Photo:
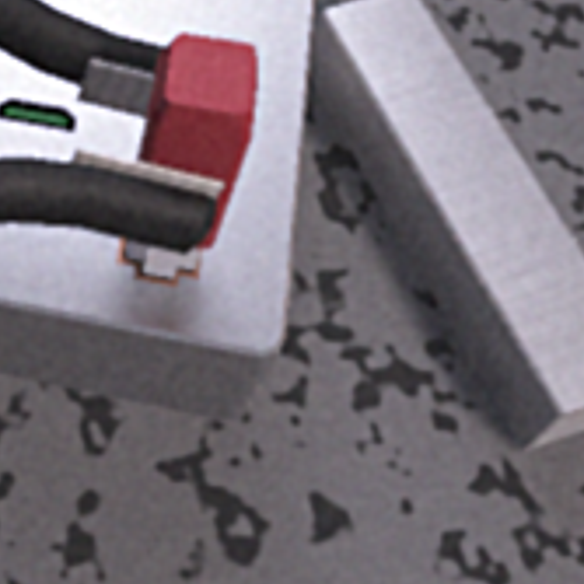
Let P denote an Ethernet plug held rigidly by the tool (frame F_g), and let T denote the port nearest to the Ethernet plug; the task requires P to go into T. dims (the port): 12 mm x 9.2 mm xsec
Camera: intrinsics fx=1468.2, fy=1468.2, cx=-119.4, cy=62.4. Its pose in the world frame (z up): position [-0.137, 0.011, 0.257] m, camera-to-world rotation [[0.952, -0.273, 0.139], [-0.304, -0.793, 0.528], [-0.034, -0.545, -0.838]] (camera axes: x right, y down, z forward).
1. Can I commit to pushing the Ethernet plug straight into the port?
Yes. It's lined up and straight, so guide it straight in.
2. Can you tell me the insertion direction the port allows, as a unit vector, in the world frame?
[0.00, 0.00, -1.00]
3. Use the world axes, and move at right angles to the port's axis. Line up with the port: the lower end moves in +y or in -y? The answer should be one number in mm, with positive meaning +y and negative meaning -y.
0.1
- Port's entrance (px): (160, 247)
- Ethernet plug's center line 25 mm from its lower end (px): (182, 174)
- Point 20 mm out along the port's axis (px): (176, 191)
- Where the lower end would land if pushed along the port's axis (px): (161, 247)
